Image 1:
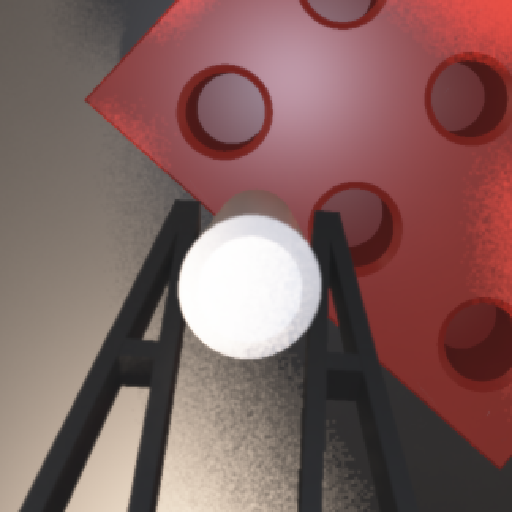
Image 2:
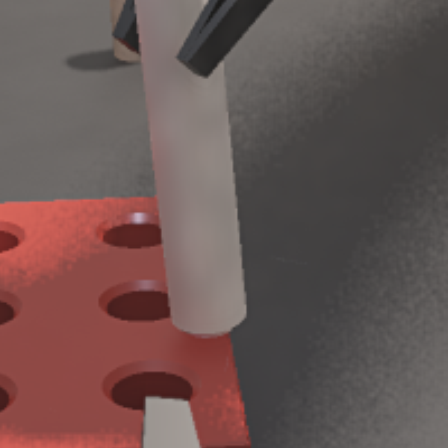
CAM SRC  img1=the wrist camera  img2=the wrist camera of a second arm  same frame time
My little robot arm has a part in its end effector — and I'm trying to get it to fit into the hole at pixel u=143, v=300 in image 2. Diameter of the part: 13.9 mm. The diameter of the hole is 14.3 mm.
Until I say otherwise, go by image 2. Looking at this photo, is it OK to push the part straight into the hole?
Not yet. Tilt the part's back end 4.5° to the right, pivoting on its tip. Shift the part 12.3 mm to the left and 13.2 mm further from the camera. Then slide it straight in.
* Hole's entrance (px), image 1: (355, 229)
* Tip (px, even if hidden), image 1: (255, 228)
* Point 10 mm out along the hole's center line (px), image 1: (359, 238)
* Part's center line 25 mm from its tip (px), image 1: (254, 240)
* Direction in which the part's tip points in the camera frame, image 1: [-0.10, 0.10, 0.99]
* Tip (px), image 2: (209, 323)
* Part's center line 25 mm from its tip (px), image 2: (197, 201)
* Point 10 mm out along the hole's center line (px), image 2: (142, 253)
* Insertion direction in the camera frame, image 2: [0.01, 0.93, 0.37]
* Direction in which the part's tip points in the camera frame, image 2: [0.08, 0.91, 0.41]
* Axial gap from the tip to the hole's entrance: 1.7 mm
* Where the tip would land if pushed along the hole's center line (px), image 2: (209, 331)
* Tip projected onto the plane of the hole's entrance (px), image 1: (255, 226)
